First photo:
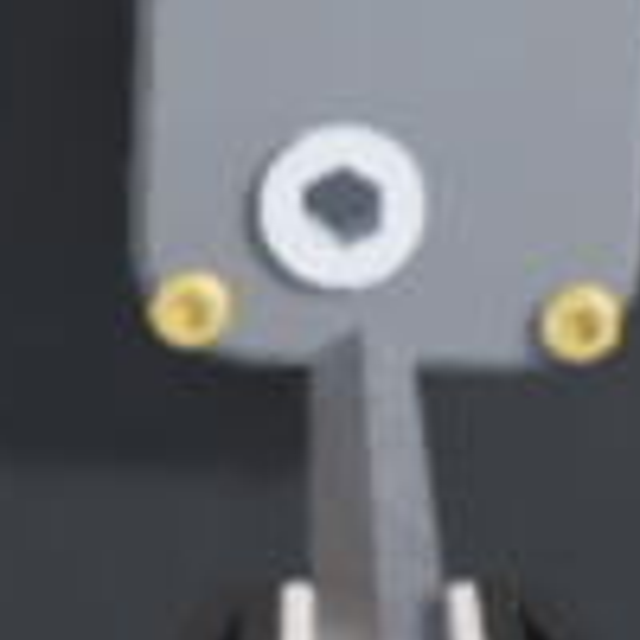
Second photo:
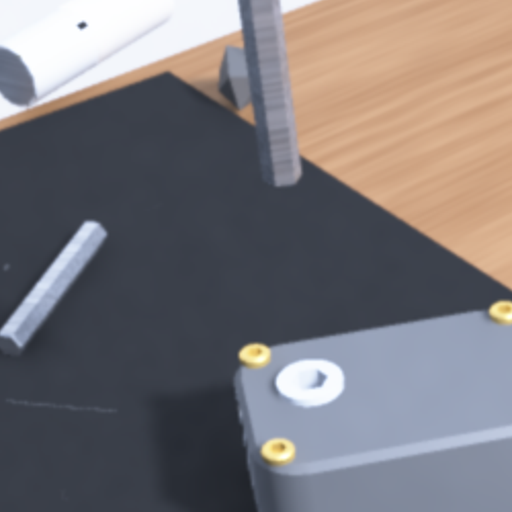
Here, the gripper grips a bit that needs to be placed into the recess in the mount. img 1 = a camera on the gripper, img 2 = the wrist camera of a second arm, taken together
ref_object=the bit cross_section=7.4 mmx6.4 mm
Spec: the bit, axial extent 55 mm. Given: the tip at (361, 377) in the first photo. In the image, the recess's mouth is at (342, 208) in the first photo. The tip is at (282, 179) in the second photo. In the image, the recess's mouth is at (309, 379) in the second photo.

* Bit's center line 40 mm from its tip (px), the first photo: (375, 620)
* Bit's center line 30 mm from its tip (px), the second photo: (262, 25)
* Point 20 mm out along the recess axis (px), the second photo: (299, 299)
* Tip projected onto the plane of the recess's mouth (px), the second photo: (309, 381)
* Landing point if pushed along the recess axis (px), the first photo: (351, 211)
